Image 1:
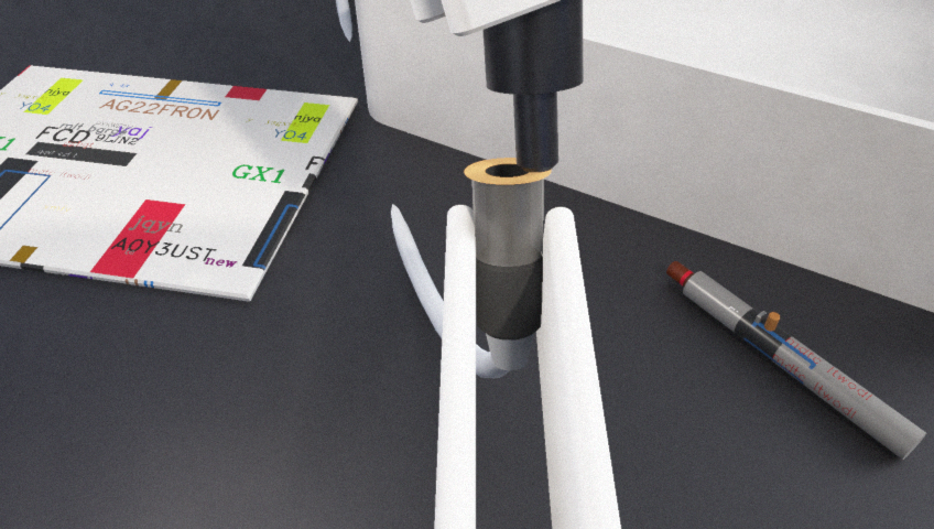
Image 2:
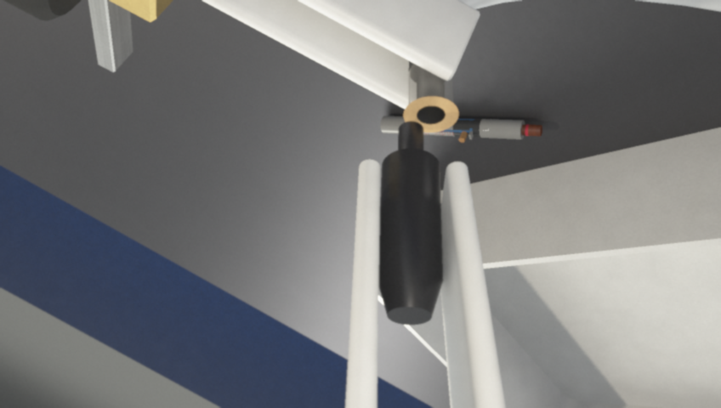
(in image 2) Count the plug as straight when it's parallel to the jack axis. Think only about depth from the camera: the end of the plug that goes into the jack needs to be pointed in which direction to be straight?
Toward the camera
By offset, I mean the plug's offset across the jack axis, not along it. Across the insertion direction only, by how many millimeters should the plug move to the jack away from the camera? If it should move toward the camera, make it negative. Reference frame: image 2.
-2.3 mm
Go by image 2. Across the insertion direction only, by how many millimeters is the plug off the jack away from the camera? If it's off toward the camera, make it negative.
+2.3 mm
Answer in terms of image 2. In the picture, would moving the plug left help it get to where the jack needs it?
No
